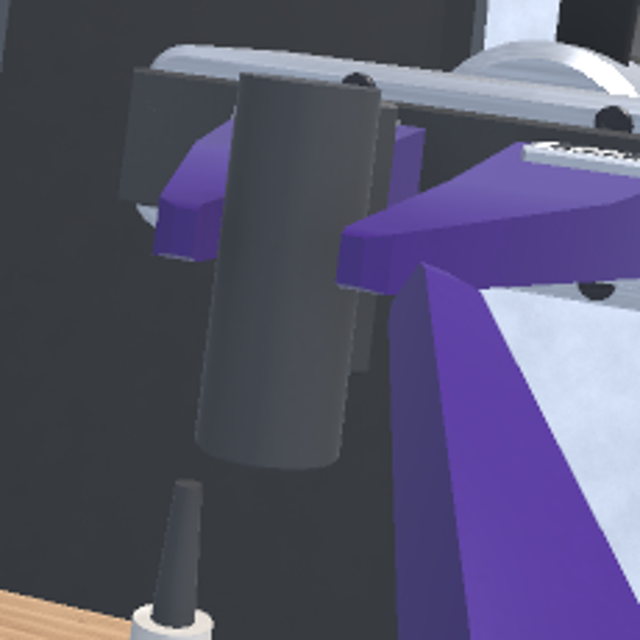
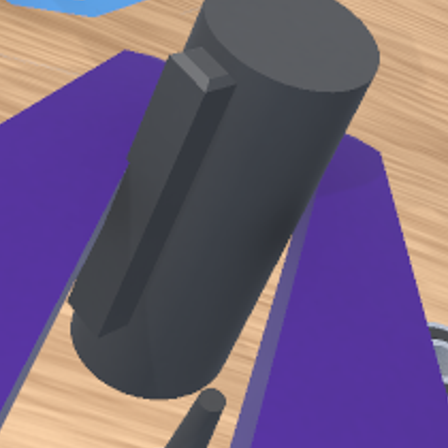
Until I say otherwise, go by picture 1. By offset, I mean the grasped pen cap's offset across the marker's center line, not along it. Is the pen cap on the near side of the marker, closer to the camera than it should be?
Yes
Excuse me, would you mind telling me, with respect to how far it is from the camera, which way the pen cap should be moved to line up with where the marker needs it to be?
Farther from the camera
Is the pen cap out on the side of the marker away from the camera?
No
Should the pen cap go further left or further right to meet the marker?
left
